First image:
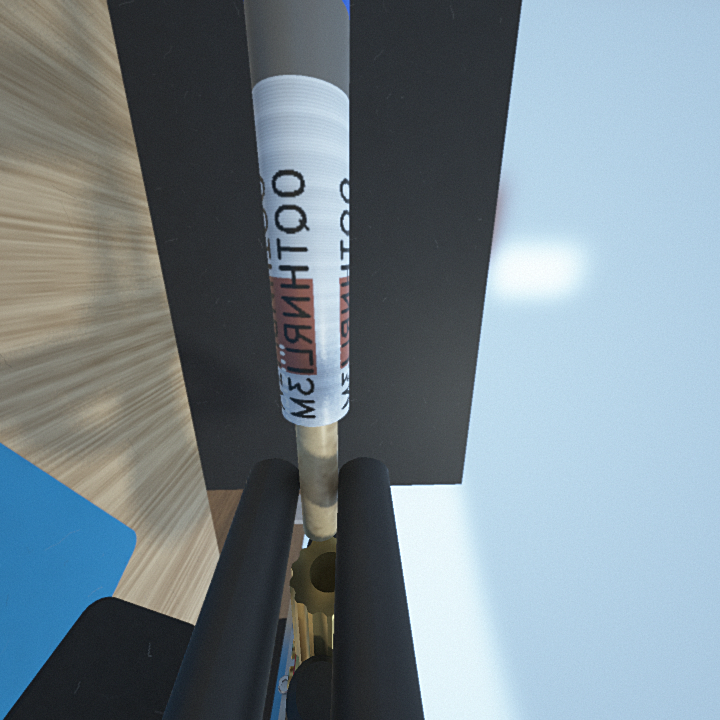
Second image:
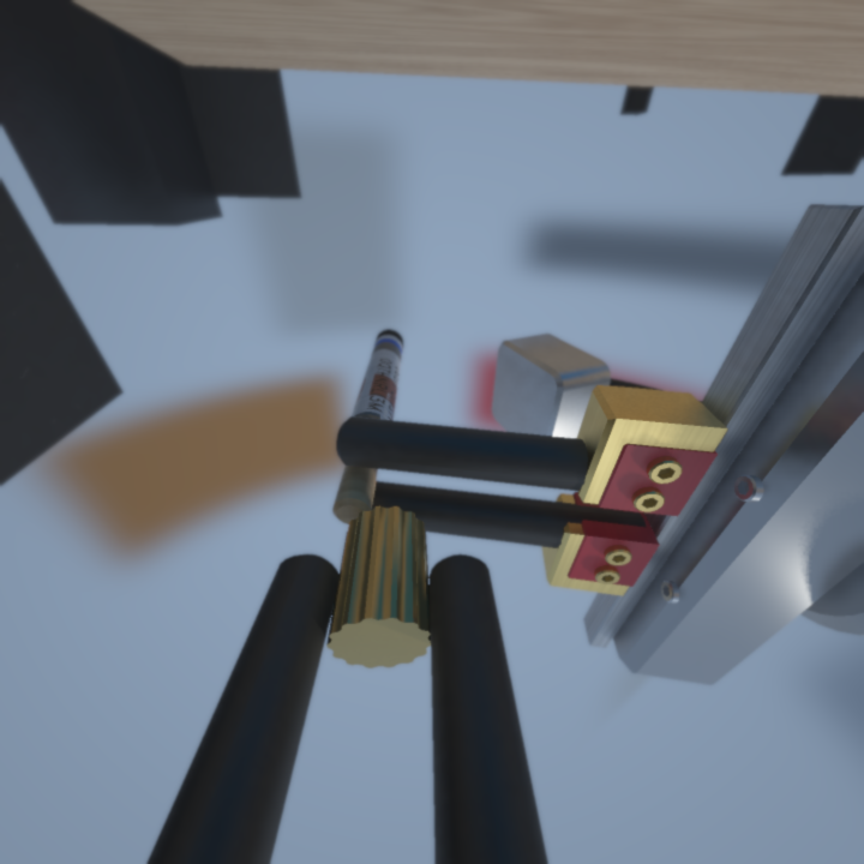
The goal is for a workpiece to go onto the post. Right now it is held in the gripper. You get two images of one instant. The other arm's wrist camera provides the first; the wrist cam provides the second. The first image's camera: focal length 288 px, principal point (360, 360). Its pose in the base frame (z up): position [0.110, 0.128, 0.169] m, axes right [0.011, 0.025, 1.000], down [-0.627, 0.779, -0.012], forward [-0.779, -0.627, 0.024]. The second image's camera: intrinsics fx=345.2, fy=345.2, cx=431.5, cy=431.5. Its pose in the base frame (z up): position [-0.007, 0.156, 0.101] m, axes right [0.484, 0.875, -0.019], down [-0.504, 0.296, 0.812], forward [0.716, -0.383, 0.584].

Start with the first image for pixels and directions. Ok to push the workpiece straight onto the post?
No. Tilt the workpiece's back end 2.3° farther from the camera, pivoting on its leading end. Shift the workpiece 2 mm left and 8 mm farther from the camera. Then slide it straight on.
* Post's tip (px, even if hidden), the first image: (321, 528)
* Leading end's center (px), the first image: (329, 570)
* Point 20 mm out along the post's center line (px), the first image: (323, 581)
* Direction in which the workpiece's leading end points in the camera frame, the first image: [0.02, -0.95, -0.32]
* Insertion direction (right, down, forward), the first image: [0.02, -0.93, -0.36]
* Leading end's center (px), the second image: (386, 533)
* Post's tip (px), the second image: (350, 515)
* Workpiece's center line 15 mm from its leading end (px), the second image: (383, 598)
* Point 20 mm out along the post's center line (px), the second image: (331, 602)
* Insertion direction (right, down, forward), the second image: [-0.02, -0.57, 0.82]
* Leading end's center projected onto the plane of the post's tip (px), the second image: (387, 522)
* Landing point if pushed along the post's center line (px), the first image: (329, 561)

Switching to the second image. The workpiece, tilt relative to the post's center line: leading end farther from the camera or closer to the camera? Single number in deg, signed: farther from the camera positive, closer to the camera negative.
0.8

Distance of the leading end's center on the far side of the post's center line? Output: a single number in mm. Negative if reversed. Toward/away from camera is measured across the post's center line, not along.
1
